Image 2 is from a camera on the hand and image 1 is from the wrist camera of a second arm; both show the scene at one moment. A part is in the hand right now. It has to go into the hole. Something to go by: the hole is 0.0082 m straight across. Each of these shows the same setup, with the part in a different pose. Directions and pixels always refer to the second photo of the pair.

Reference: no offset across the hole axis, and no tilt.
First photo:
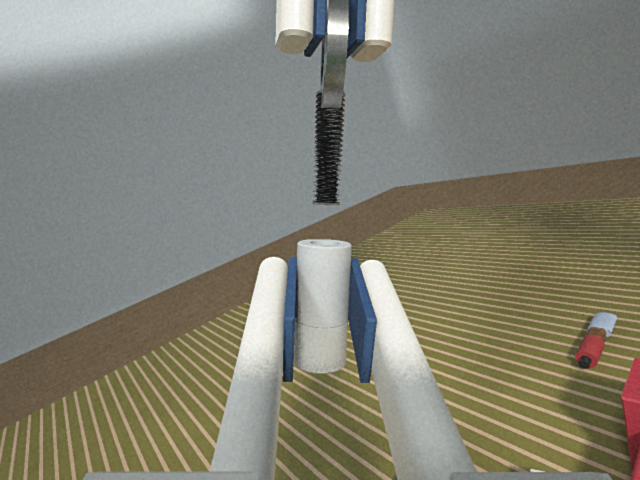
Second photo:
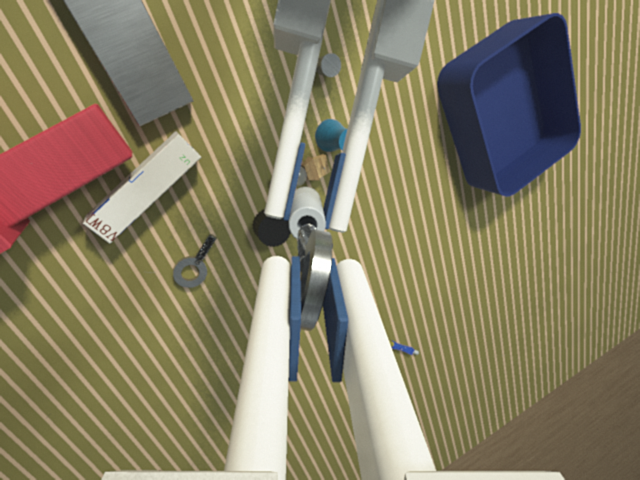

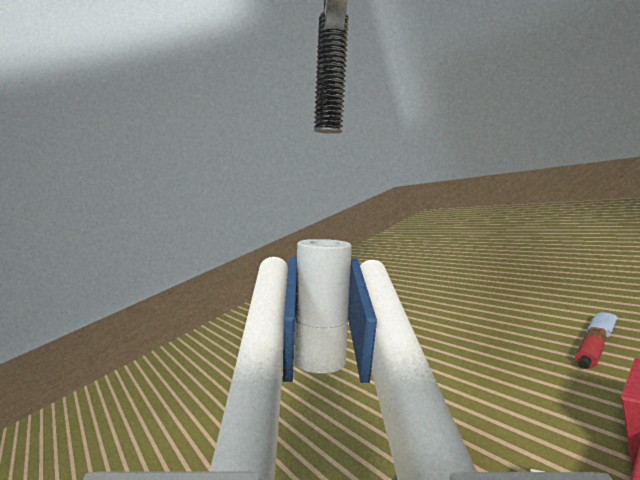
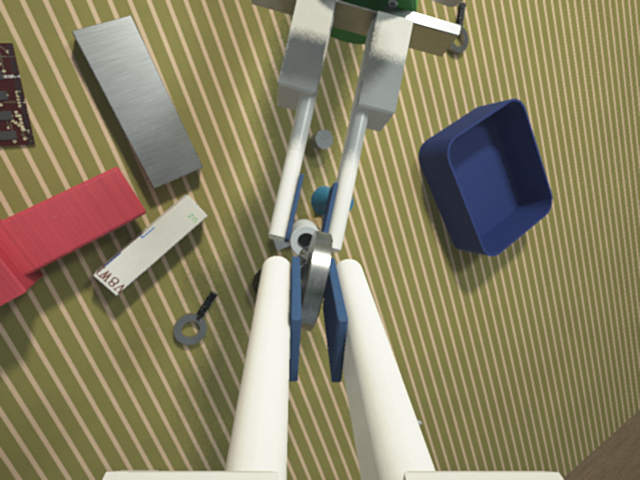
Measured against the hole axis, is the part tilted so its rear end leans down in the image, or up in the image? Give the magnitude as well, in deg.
down, 1°
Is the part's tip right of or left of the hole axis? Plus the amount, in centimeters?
left, 0.01 cm
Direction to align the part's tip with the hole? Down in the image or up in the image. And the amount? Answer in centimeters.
up, 0.13 cm
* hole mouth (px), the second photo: [306, 241]
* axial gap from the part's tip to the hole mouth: 2.97 cm

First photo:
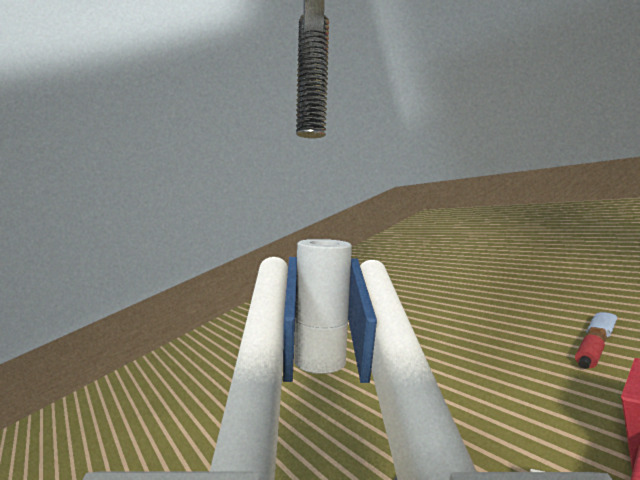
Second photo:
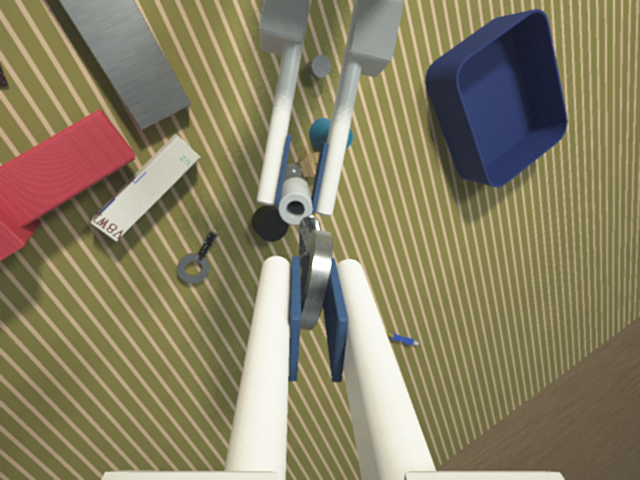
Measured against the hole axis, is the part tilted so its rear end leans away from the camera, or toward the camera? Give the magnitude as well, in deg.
away, 6°
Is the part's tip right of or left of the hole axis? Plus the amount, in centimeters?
right, 0.54 cm
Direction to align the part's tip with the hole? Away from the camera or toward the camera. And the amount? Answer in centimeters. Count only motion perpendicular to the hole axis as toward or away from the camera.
away, 0.18 cm
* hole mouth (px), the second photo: [295, 209]
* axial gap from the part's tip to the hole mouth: 2.81 cm
